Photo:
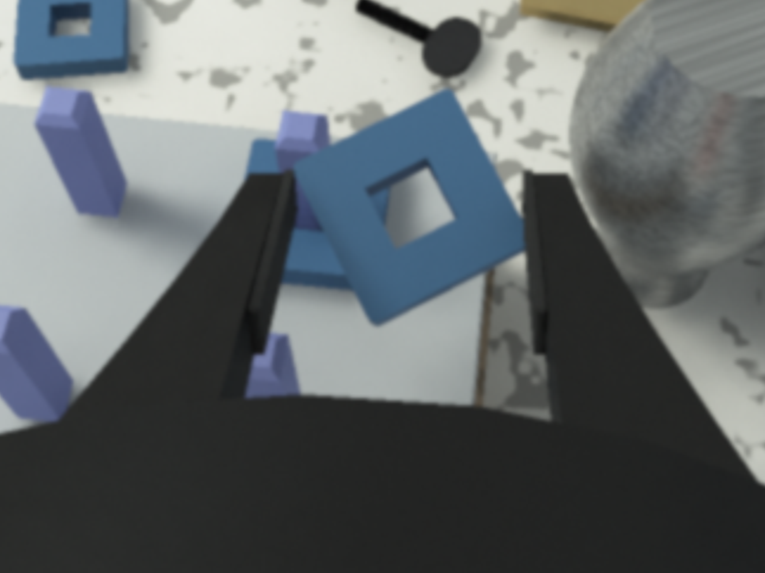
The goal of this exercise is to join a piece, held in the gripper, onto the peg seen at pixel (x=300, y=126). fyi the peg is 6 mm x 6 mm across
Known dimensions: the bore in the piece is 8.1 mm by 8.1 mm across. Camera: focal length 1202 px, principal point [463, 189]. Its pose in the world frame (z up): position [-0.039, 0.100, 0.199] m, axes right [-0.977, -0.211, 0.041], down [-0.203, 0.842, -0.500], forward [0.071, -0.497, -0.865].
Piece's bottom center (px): [413, 211]
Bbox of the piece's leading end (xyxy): [296, 98, 531, 329]
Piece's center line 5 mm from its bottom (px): [411, 203]
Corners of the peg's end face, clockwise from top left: [289, 113], [317, 116], [312, 139], [284, 136]
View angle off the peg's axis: 33°
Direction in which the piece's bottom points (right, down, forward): [0.00, 0.22, 0.98]
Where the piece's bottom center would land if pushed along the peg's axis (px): [412, 231]
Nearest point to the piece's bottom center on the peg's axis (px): [297, 104]
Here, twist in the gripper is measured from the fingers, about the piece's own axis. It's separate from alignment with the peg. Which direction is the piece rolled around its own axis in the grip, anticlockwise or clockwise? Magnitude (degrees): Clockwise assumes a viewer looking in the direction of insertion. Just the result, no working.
Anticlockwise, 27°
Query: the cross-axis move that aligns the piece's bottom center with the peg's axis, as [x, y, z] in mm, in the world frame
[17.8, -11.7, 0.0]
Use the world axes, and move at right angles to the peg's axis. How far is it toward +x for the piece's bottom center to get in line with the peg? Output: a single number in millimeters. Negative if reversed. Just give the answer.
+18
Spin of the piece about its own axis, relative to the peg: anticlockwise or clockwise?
Anticlockwise
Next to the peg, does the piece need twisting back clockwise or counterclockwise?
clockwise
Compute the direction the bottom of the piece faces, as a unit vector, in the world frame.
[0.03, -0.30, -0.95]
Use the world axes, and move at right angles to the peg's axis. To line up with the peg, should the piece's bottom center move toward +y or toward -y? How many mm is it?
-y, 12 mm
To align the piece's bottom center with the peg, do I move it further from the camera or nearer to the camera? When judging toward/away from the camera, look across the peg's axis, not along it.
Further
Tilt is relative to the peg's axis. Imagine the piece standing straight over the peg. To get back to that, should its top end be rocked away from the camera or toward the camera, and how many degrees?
Away from the camera, 17 degrees.
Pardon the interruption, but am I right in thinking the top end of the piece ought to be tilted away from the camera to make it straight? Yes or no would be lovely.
Yes
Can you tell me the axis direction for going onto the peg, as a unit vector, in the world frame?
[0.00, 0.00, -1.00]
